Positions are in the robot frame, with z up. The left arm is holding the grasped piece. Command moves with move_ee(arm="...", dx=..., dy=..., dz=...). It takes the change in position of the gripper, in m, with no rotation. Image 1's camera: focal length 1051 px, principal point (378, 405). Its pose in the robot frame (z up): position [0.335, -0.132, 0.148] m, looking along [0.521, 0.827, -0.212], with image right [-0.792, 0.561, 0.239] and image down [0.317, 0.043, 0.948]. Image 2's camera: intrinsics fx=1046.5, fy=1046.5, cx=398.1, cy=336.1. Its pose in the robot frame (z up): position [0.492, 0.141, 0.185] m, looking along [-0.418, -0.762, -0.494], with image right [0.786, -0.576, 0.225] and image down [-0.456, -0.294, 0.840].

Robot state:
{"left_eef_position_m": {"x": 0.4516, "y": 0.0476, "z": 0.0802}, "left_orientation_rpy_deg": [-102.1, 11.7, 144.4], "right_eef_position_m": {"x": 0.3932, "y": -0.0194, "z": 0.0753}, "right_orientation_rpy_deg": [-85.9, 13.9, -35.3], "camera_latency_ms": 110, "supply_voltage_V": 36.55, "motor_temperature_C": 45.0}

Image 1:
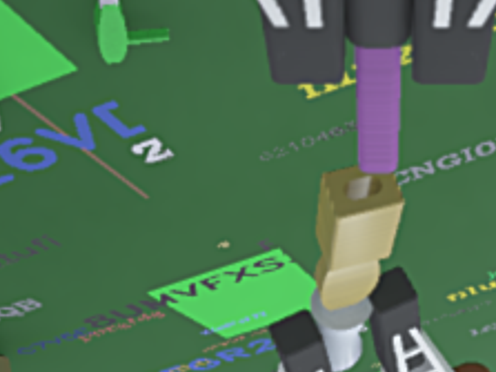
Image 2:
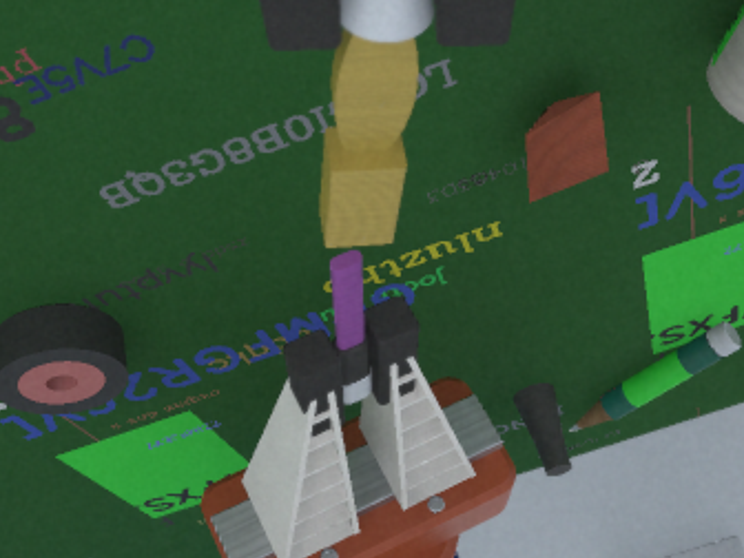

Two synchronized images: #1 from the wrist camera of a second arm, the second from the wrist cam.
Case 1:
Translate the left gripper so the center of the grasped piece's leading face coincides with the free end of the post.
move_ee(arm="left", dx=-0.0072, dy=-0.0059, dz=0.0006)
